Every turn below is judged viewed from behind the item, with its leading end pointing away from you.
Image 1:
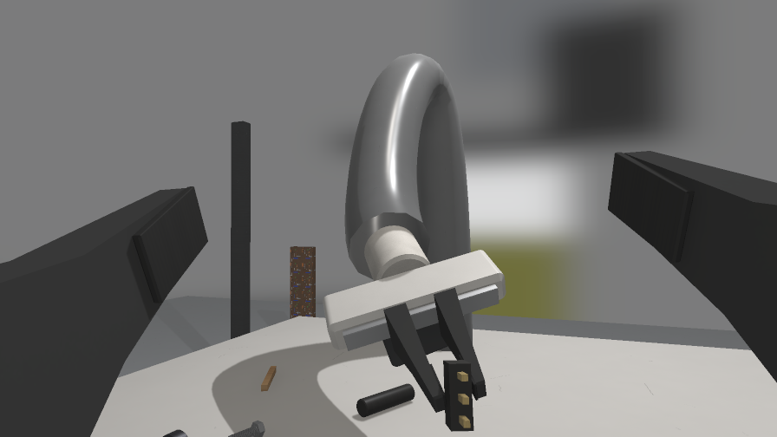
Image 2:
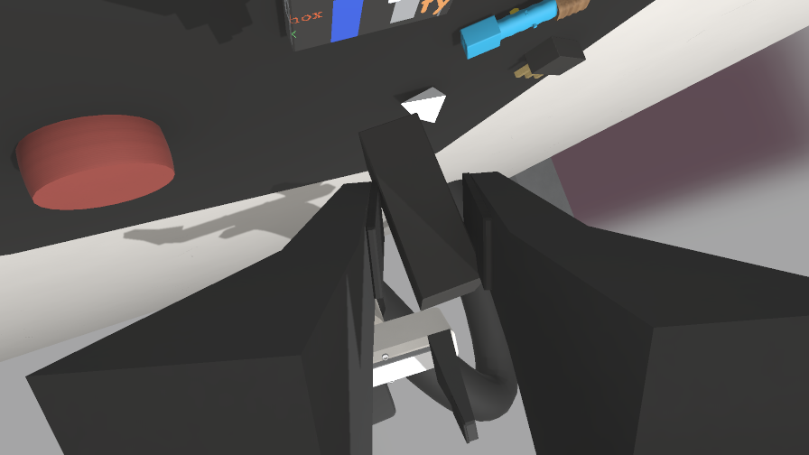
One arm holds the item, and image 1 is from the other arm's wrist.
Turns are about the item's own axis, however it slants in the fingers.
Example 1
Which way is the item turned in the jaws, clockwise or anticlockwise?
anticlockwise
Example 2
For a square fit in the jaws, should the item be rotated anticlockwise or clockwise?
clockwise
